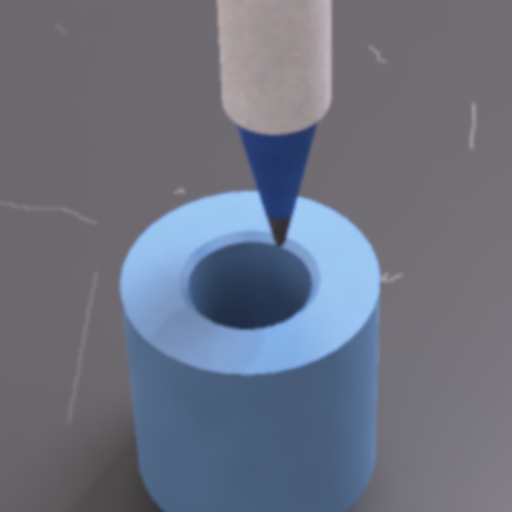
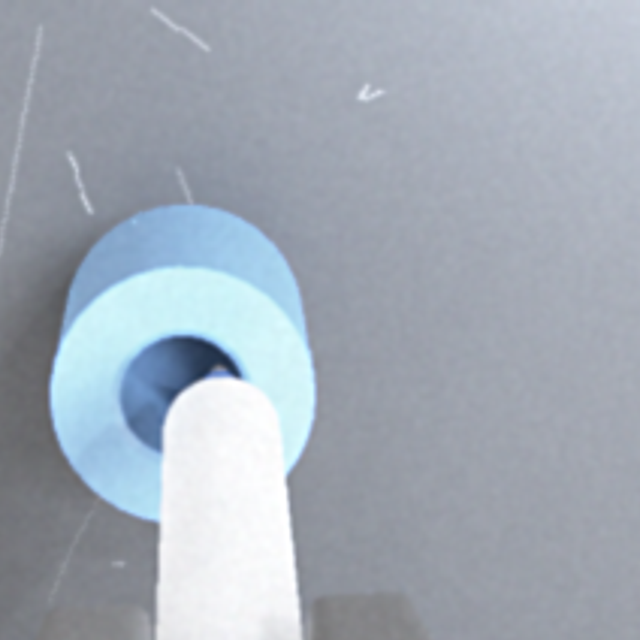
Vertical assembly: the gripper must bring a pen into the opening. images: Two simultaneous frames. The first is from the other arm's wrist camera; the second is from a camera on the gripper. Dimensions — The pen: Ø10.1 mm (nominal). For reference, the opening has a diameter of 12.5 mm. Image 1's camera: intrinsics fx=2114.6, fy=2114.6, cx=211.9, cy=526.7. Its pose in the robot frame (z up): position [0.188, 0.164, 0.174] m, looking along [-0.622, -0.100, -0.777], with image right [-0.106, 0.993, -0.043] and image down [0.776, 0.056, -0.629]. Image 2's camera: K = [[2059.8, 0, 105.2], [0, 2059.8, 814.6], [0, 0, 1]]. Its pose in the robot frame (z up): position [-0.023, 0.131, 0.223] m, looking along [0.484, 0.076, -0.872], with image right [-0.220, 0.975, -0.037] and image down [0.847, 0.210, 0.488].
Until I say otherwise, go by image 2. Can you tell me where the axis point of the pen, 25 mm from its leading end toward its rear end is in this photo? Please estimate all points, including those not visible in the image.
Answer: (222, 458)

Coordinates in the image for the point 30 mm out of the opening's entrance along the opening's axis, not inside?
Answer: (180, 508)

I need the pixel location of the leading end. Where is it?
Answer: (219, 371)

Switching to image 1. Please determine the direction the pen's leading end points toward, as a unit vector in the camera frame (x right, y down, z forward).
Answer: [0.04, 0.63, 0.78]

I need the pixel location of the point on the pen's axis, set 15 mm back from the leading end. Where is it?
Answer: (277, 126)

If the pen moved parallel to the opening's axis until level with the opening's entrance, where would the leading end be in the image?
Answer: (280, 252)

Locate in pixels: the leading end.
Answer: (280, 242)

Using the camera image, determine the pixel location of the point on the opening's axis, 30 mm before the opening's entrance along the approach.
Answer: (239, 34)

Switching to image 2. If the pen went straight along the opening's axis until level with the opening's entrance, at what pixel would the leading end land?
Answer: (218, 367)

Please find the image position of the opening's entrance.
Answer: (182, 399)

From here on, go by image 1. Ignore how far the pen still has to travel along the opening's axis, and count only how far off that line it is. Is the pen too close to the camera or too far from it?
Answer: Too far

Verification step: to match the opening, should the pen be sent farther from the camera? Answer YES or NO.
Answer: NO

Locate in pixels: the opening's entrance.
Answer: (249, 279)

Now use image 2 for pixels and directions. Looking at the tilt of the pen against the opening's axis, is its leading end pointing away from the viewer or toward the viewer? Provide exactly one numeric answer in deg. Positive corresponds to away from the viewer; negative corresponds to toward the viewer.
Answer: 0.0
